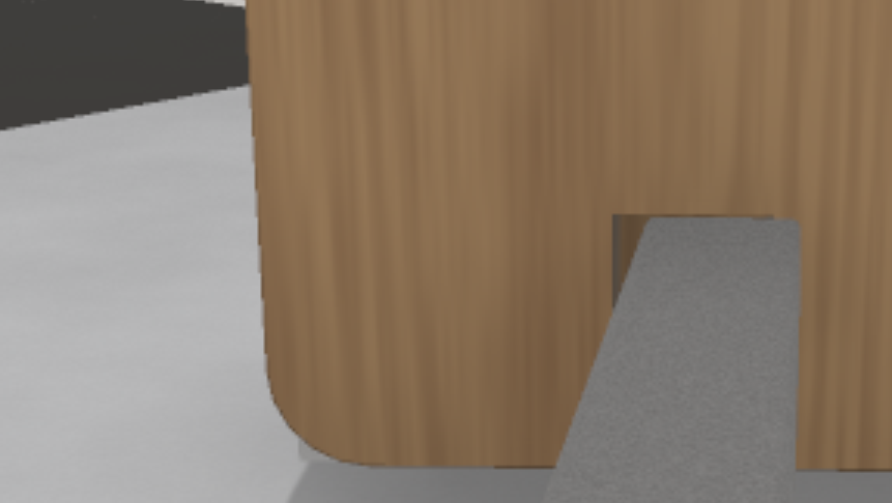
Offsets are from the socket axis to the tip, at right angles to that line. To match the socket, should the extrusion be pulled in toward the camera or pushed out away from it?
Pushed out
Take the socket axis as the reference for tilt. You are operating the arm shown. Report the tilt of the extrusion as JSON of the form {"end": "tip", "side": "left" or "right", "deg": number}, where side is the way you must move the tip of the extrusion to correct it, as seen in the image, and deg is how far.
{"end": "tip", "side": "left", "deg": 3}
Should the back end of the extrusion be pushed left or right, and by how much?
Right, 3°
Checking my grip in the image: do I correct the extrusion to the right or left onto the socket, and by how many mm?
Left, 2.9 mm
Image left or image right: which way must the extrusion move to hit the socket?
Image left
